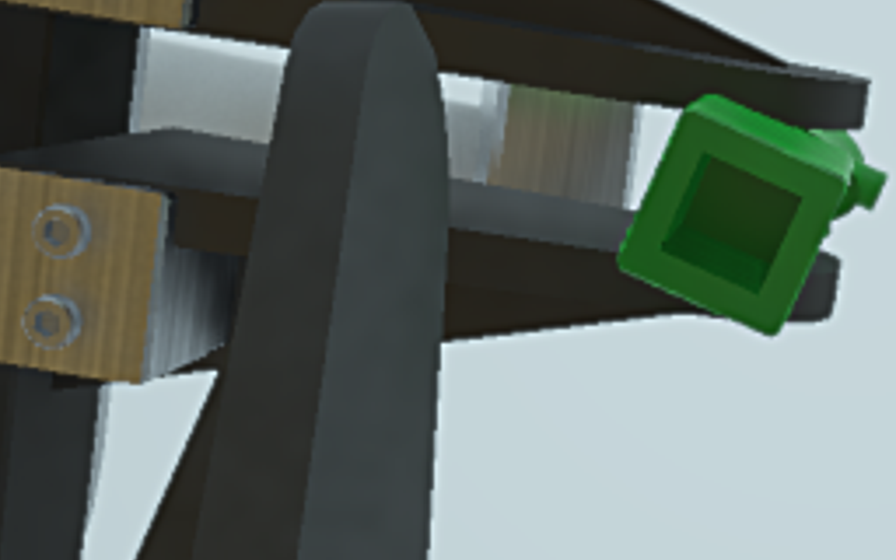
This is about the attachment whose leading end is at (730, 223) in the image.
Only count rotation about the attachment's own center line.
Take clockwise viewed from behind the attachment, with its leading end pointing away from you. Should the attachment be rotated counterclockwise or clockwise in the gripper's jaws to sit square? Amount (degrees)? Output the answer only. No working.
16° clockwise
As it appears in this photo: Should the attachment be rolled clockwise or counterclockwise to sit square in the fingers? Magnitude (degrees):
16° counterclockwise
